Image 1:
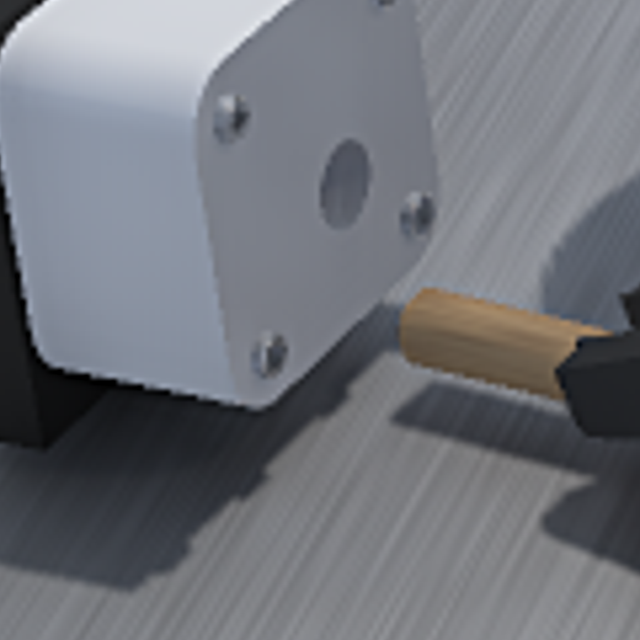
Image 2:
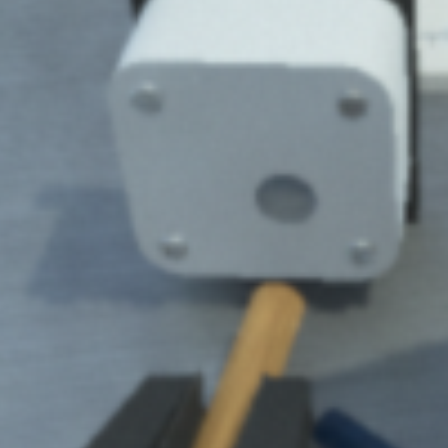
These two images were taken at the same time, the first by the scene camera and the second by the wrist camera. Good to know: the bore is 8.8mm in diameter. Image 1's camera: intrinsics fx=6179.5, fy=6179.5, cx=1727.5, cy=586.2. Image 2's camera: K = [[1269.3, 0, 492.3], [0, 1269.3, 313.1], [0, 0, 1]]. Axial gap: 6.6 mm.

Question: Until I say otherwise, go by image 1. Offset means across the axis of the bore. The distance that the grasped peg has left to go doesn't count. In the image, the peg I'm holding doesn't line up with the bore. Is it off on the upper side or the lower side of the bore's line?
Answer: lower
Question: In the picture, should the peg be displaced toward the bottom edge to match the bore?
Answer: No
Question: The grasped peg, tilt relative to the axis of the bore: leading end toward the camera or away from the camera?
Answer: Away
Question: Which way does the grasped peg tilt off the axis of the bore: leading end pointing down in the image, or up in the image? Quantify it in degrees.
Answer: Up, 2 deg
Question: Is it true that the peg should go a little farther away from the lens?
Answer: No
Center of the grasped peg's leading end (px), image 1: (417, 324)
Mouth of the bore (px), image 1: (345, 185)
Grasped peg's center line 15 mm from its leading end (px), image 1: (550, 357)
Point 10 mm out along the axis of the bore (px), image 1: (439, 203)
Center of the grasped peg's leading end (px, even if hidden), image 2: (279, 301)
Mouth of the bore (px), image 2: (286, 200)
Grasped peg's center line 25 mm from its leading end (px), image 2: (233, 424)
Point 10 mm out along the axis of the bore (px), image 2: (276, 243)
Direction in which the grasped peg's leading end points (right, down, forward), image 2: [0.11, -0.64, 0.76]
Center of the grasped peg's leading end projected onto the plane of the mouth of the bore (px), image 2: (285, 272)
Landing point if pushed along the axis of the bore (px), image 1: (356, 312)
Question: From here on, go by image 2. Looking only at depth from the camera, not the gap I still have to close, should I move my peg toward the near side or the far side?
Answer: Toward the near side.
